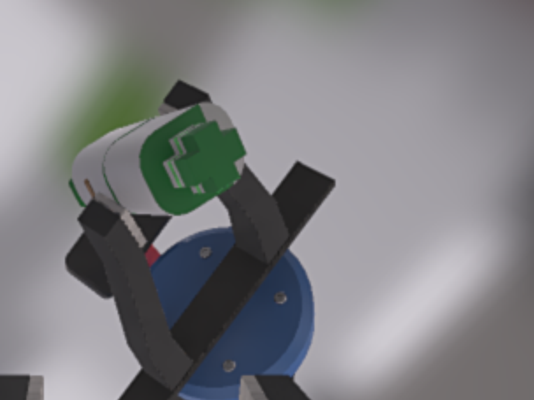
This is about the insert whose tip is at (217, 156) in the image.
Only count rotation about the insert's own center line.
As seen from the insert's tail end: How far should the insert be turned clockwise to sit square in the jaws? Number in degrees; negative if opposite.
22

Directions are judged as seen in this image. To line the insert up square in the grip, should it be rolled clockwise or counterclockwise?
Counterclockwise
